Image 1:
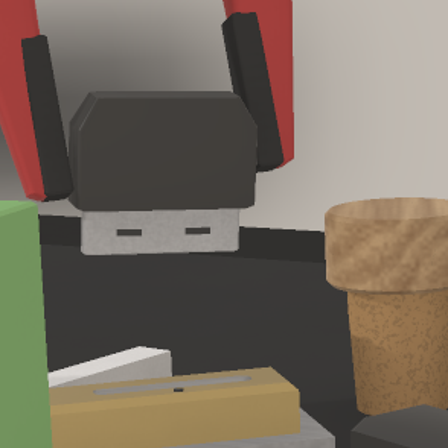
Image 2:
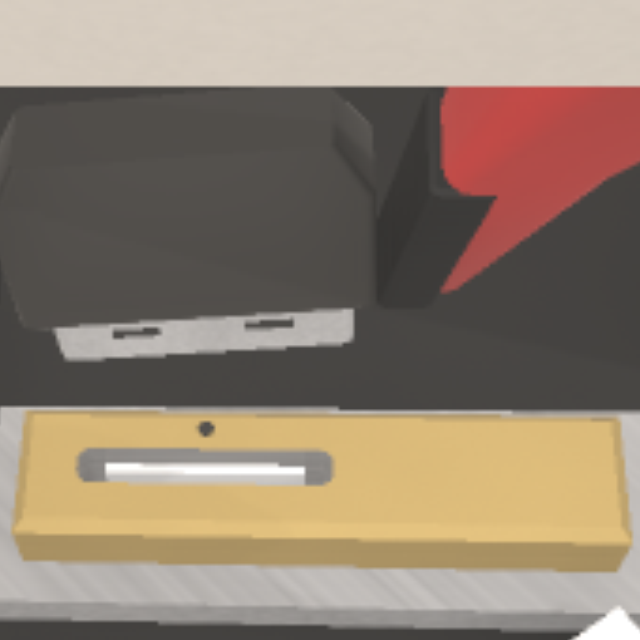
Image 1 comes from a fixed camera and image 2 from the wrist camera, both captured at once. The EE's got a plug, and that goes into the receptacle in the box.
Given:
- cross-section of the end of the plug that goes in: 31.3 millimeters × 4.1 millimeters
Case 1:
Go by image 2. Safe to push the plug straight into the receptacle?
No. Tilt the plug's tail end 3 degrees right and 5 degrees to the near side, pivoting on its lower end. Roll it 2 degrees clockwise, as seen from its tail end. Move the plug 2 mm left and 1 mm to the near side. Then guide it straight in.

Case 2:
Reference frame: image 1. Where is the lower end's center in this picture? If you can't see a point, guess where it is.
(160, 251)

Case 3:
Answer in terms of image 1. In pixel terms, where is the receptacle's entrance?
(173, 385)

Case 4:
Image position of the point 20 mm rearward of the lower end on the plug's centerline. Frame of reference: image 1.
(163, 150)

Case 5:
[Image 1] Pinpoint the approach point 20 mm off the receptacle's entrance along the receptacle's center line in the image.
(168, 287)

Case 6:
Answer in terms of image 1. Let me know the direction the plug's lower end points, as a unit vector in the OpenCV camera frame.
[-0.05, 0.96, 0.27]

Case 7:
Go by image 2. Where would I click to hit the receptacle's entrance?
(204, 466)

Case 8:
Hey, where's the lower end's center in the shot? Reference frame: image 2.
(206, 337)

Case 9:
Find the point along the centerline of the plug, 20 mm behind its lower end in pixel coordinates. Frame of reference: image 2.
(184, 211)

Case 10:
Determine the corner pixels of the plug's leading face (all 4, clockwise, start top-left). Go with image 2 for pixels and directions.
(64, 331), (353, 313), (355, 344), (62, 362)

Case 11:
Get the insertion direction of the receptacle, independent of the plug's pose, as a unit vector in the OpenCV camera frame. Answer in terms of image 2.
[0.06, 0.44, 0.90]

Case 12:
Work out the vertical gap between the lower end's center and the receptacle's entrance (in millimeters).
28

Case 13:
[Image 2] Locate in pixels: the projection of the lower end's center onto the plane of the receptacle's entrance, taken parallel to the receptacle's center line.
(217, 456)

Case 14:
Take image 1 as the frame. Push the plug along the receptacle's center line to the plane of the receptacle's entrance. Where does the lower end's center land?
(167, 387)

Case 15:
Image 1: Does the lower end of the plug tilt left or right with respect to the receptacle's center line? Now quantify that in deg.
4 degrees left

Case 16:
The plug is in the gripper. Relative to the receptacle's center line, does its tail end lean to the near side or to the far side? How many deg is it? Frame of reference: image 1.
4 degrees to the near side
